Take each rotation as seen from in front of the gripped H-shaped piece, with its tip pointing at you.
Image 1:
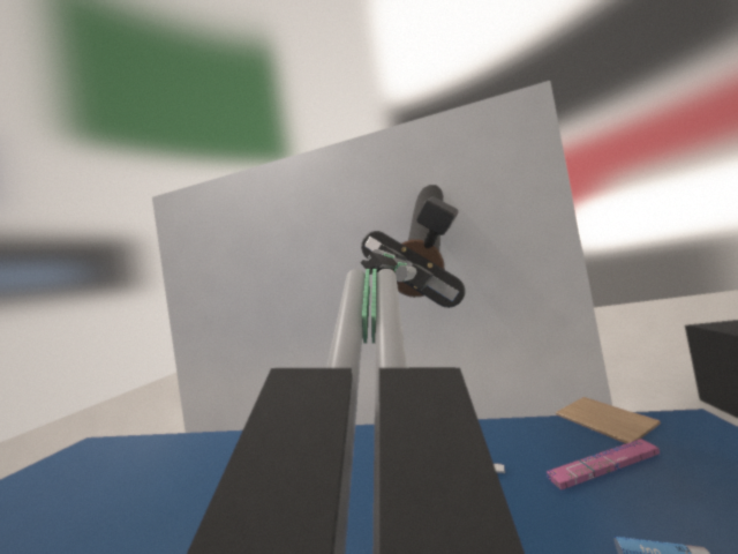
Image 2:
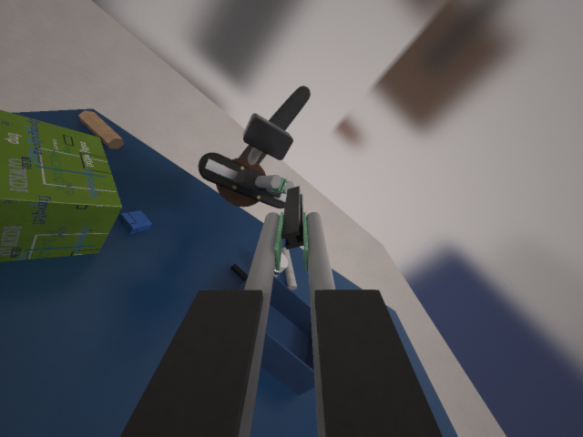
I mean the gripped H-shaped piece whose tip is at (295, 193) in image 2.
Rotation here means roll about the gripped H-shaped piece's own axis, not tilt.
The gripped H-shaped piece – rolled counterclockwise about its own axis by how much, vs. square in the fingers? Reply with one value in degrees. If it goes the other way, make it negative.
-17
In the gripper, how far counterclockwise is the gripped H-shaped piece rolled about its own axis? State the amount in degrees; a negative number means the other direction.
-17
